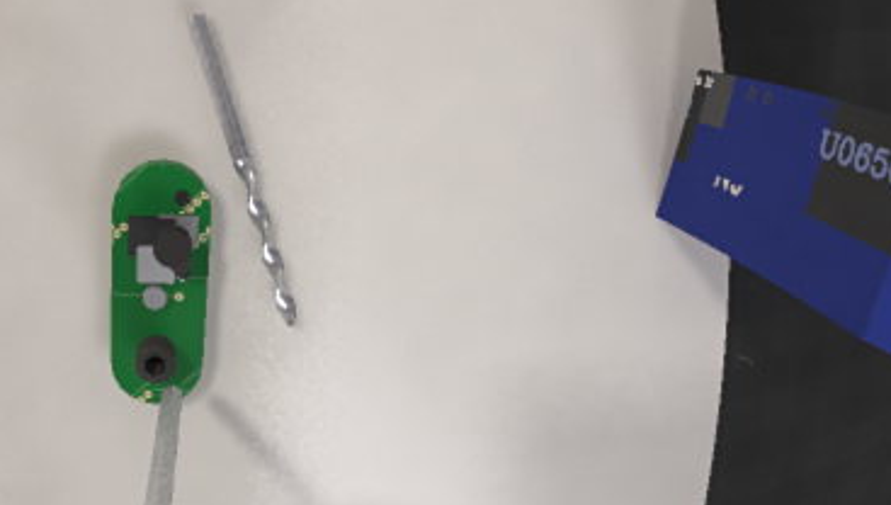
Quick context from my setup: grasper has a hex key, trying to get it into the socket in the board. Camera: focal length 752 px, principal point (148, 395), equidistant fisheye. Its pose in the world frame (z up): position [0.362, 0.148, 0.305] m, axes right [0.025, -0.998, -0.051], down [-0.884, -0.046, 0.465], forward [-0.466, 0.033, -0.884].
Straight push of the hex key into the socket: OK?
No. Swing the hex key's back end 2 degrees to the right, pivoting on its tip. Turn it 2 degrees clockwise, as seen from its back end. Shift the hex key 4.0 mm to the left and 4.4 mm toward the viewer. Then slide it straight in.
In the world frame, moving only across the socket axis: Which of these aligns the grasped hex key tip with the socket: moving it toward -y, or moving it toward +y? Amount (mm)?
+y, 3.9 mm
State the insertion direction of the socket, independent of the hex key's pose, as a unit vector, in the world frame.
[0.00, 0.00, -1.00]
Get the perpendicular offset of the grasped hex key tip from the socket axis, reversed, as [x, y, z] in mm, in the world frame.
[4.5, 3.9, 0.0]
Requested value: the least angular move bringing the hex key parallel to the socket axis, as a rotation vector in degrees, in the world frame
[2, -1, 0]
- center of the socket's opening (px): (155, 365)
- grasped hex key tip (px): (172, 394)
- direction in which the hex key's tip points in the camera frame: [0.09, -0.45, 0.89]
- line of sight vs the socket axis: 26 degrees
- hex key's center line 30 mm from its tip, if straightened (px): (168, 476)
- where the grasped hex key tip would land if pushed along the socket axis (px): (173, 386)
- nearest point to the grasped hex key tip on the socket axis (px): (154, 374)
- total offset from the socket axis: 5.9 mm
